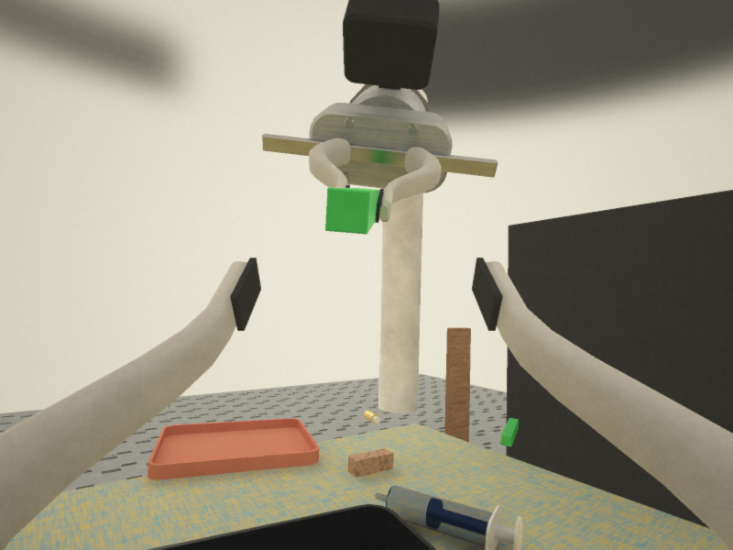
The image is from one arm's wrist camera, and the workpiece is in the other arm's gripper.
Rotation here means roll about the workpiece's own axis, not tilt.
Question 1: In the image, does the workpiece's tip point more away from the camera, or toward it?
Toward
